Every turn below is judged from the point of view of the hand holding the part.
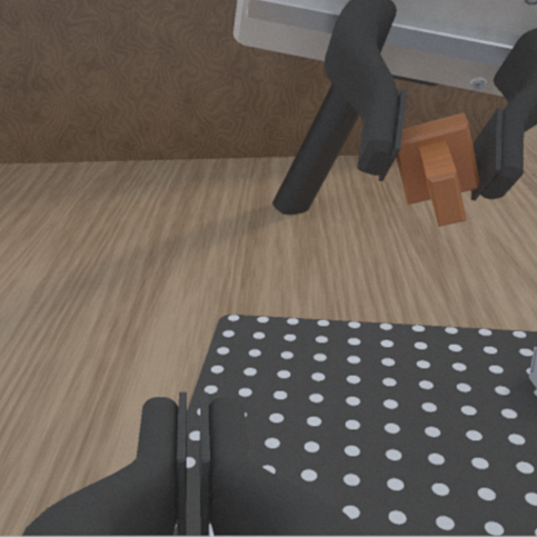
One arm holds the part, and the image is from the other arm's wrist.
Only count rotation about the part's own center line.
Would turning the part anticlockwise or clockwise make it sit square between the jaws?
Anticlockwise
